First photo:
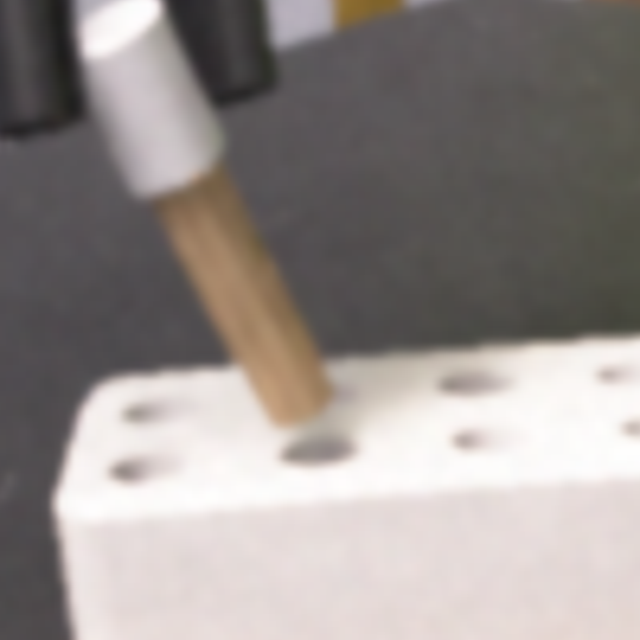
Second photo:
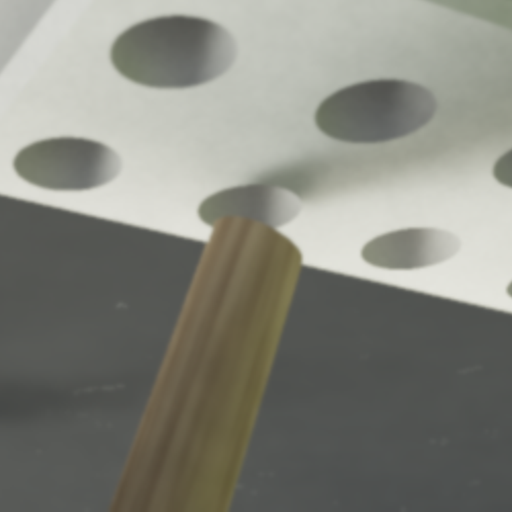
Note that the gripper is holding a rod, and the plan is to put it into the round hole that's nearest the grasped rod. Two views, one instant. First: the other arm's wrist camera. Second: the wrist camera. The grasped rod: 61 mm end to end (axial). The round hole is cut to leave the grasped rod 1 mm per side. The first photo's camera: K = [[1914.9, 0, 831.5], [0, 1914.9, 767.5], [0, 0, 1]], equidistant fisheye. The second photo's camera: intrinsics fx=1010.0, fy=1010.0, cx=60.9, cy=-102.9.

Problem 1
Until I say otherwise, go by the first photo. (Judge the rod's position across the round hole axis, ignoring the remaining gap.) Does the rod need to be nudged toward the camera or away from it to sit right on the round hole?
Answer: Toward it
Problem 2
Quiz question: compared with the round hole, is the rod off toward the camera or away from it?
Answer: Away from it
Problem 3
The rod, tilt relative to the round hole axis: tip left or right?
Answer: right
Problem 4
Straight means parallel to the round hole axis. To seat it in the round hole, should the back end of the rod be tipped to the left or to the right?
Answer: right
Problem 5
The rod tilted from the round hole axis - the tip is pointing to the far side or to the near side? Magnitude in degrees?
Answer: 13 degrees to the far side
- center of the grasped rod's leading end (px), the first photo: (301,404)
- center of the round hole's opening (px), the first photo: (319,453)
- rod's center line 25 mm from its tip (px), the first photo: (225,259)
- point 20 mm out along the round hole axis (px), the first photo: (310,313)
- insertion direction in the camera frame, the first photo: [-0.04, 0.86, 0.50]
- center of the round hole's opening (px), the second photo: (249,209)
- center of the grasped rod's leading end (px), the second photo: (257,242)
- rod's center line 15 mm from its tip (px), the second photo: (214,372)
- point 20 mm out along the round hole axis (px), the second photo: (271,387)
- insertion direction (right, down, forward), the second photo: [0.01, -0.72, 0.69]
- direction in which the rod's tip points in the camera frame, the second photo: [0.41, -0.69, 0.60]
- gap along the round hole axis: 6.0 mm
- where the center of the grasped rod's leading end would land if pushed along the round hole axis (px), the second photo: (251,192)
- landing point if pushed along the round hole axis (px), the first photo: (304,445)
